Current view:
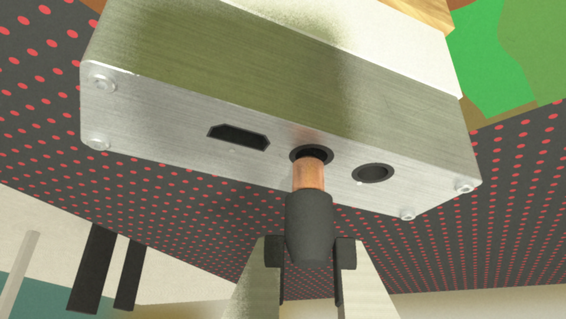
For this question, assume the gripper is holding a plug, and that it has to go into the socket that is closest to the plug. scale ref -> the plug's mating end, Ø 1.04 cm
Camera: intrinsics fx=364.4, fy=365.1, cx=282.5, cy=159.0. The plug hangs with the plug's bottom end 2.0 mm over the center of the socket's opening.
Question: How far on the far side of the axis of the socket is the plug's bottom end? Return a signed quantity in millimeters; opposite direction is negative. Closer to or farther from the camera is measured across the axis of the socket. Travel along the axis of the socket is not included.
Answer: 0
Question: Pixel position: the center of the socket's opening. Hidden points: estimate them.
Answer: (311, 156)
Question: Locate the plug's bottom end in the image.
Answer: (308, 161)
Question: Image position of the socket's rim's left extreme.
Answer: (295, 156)
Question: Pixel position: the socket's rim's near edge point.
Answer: (311, 147)
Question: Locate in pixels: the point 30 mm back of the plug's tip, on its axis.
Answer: (309, 249)
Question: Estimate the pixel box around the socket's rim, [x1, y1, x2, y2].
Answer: [295, 147, 327, 164]
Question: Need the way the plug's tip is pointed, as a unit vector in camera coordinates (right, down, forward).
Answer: [0.02, -0.85, 0.52]
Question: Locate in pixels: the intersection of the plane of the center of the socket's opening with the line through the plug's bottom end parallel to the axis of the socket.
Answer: (308, 156)
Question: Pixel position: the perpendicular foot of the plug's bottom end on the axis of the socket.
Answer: (311, 161)
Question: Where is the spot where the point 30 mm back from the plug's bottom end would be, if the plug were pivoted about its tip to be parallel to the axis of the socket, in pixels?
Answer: (309, 249)
